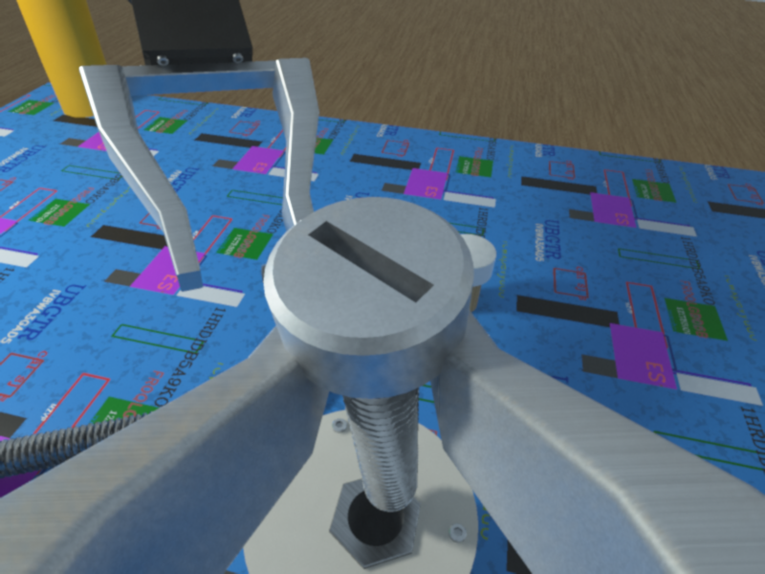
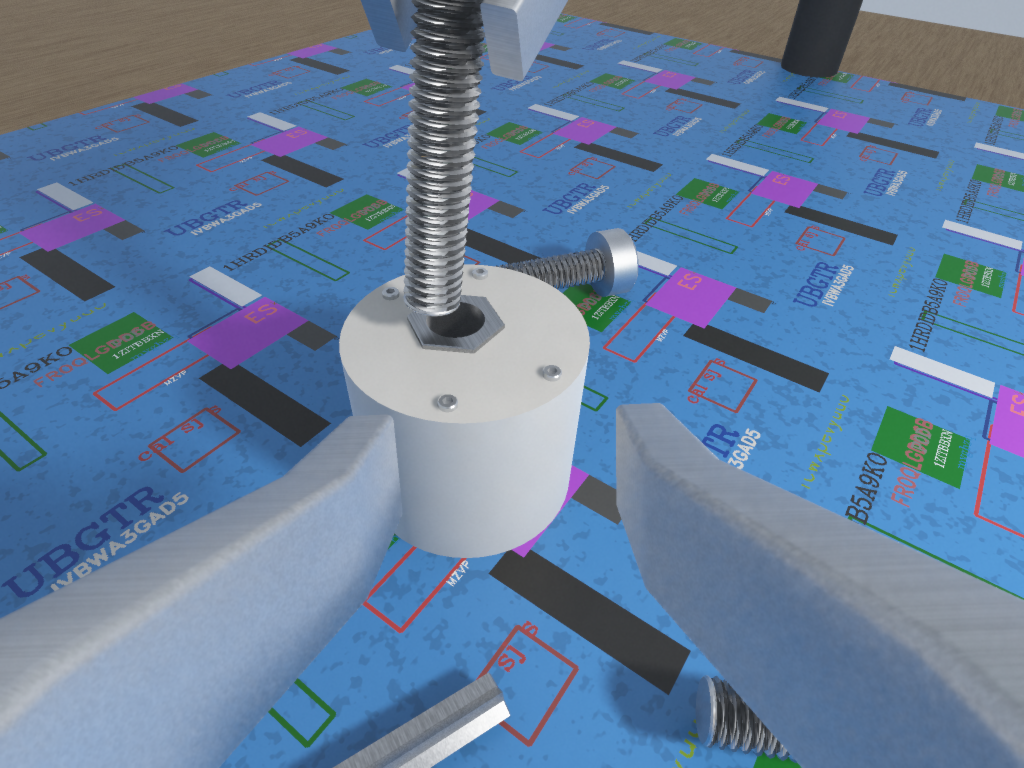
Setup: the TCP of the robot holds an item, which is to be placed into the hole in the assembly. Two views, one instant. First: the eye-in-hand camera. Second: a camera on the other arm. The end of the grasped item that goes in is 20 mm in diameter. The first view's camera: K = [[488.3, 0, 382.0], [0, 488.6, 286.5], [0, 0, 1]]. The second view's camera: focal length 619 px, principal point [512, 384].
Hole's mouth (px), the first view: [375, 515]
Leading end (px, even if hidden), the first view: [390, 484]
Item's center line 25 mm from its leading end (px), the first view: [388, 459]
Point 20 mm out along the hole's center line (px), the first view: [376, 492]
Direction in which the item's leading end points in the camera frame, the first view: [0.05, 0.64, 0.77]
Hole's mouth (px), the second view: [455, 319]
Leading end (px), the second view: [431, 301]
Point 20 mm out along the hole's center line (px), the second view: [453, 272]
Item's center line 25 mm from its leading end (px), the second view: [436, 234]
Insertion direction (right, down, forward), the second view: [-0.03, 0.72, 0.69]
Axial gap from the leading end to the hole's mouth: 10.8 mm
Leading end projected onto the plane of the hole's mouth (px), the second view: [433, 326]
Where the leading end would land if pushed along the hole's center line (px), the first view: [389, 497]
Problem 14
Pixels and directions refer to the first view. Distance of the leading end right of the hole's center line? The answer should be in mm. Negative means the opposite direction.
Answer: 4.8
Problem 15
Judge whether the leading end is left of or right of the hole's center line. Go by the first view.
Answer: Right
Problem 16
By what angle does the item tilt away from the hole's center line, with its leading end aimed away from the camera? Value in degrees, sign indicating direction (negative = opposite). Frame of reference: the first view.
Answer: 6
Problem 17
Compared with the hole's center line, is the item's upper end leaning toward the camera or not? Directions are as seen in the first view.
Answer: Yes
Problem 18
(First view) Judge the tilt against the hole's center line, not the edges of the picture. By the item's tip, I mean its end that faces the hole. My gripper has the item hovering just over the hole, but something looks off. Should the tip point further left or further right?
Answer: Further left.
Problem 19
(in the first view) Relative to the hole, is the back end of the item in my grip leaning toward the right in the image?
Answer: No
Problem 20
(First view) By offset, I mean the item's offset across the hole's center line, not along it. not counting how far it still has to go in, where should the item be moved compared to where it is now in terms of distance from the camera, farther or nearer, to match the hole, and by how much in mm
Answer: nearer, 7.3 mm
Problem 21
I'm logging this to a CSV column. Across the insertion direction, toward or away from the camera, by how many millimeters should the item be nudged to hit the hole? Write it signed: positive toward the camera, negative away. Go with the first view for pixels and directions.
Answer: 7.3
